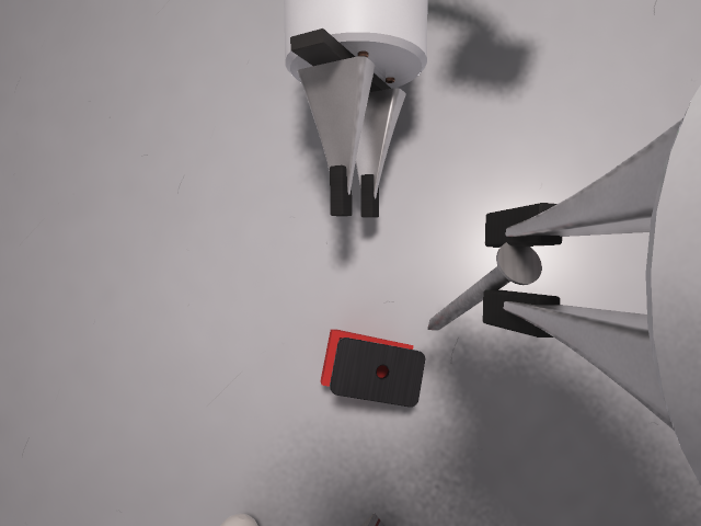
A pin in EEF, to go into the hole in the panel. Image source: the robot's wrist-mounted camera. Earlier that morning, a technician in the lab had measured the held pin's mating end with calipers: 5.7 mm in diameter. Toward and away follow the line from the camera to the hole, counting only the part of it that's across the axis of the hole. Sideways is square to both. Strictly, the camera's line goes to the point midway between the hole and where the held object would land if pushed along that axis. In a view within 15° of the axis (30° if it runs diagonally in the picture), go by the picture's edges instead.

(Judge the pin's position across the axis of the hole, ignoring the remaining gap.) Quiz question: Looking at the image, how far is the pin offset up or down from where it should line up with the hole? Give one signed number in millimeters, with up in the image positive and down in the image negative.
+26.1 mm
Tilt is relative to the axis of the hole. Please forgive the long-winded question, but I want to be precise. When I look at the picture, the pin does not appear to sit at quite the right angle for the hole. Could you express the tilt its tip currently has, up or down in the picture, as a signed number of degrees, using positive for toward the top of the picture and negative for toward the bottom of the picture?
-18°
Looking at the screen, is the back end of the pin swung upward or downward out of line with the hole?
upward
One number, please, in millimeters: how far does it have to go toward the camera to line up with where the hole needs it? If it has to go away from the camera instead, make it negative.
+1.9 mm
